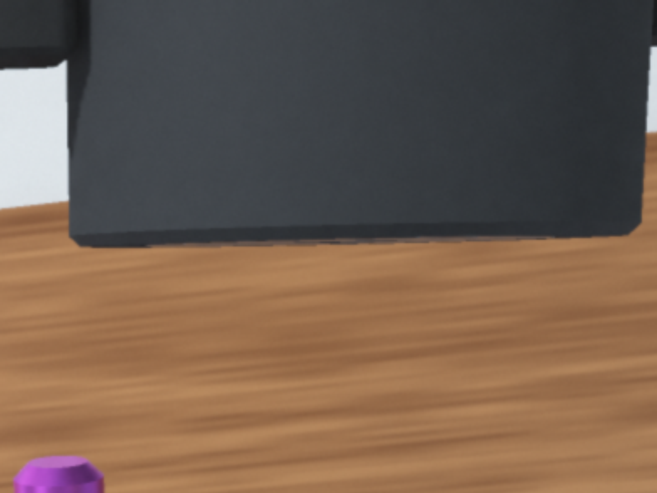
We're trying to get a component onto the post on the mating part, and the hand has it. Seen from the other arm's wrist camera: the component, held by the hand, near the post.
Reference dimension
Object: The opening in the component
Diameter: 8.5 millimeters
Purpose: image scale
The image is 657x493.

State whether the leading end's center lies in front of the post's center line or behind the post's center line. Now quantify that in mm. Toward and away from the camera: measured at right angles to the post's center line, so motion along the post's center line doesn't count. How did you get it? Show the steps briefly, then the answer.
Leading end at x=343, y=242, post at x=57, y=461
Gap along the axis ≈ 14.6 mm
Pushed straight on, it lands at x=343, y=431
Its miss has a component of 23.1 px away from the viewer
Scale that way ≈ 2.44 px/mm
Offset = 23.1 / 2.44 = 9.5 mm
So: 9.5 mm behind
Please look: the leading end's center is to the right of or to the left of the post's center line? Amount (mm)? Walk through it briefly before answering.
Leading end at x=343, y=242, post at x=57, y=461
Gap along the axis ≈ 14.6 mm
Pushed straight on, it lands at x=343, y=431
Its miss has a component of 285.4 px to the right
Scale that way ≈ 13.22 px/mm
Offset = 285.4 / 13.22 = 21.6 mm
So: 21.6 mm right
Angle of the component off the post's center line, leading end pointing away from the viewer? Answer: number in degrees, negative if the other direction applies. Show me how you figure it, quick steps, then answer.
If it were straight, the component would be seen about 88° from end-on
It's seen about 91° from end-on
Its rear end leans 91 - 88 = 3° away from the viewer, so its leading end points toward the viewer
So: -3
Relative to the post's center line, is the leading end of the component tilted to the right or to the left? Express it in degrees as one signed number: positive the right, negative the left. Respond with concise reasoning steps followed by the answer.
Leading end at x=343, y=242
10 mm back along its center line: x=345, y=106
If it were straight, that would be at x=343, y=105
The difference has a component of 2.9 px to the right
At about 13.61 px/mm, that's 2.9 / 13.61 = 0.2 mm
Its rear end leans asin(0.2 / 10) = 1° that way, so its leading end points to the left
So: -1
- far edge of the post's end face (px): x=60, y=455
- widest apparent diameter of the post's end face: 60 px
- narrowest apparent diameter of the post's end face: 12 px
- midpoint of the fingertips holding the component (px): x=351, y=50
